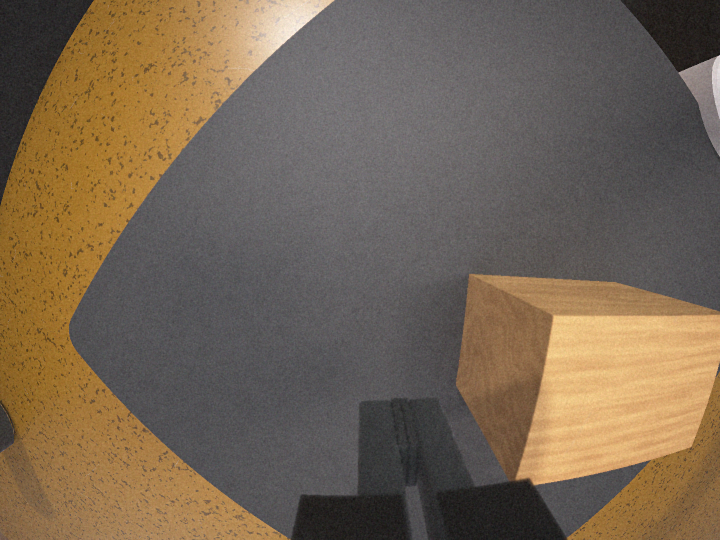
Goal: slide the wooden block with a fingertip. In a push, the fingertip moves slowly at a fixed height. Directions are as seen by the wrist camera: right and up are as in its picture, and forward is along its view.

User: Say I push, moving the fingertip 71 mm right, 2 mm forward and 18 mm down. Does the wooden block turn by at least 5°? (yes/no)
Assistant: yes
